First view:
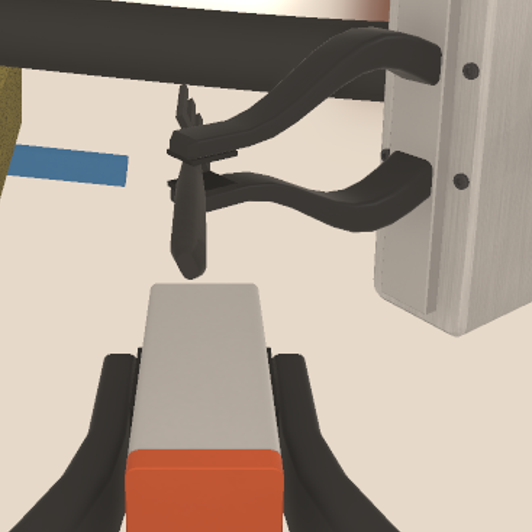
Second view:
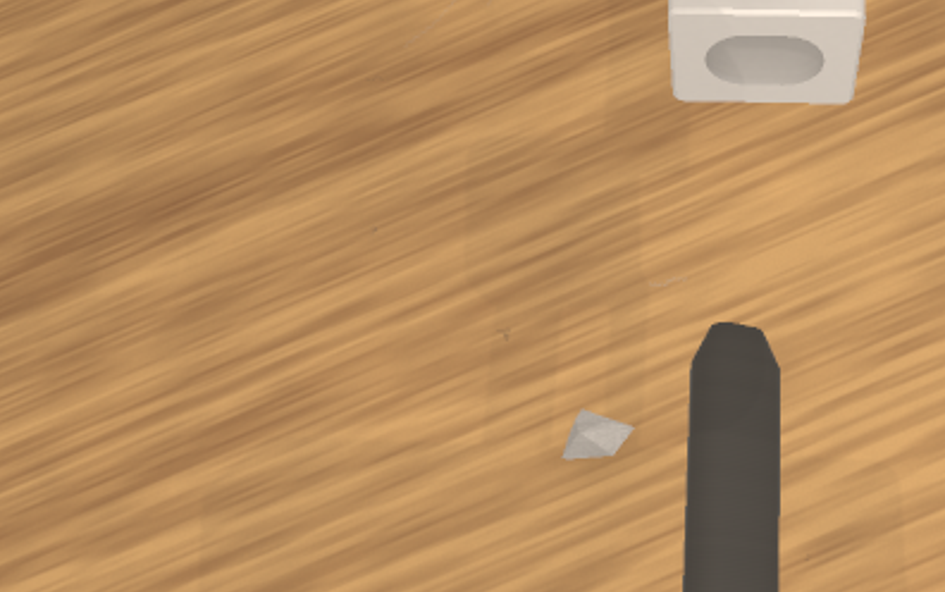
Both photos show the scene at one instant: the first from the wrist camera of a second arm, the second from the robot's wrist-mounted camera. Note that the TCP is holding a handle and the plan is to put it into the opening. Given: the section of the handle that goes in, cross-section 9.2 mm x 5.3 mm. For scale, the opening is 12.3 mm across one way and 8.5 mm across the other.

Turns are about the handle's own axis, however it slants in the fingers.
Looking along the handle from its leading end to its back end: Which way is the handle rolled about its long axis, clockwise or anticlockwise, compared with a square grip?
anticlockwise
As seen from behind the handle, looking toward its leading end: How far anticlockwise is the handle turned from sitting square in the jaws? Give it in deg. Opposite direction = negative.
-25
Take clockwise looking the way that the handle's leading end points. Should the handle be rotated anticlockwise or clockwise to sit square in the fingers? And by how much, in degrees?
25° anticlockwise
